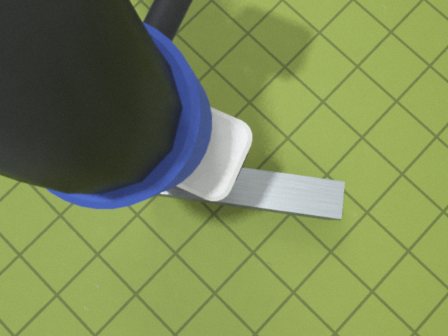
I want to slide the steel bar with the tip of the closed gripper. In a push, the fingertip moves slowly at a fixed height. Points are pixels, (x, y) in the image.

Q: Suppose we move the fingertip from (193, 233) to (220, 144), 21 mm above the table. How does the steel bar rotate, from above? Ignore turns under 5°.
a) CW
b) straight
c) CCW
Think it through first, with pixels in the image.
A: In the image, it goes mostly up.
The center of mass is at (243, 188).
The push's line passes left of the center of mass.
Pushing up, left of the center of mass, turns it clockwise.
Answer: a
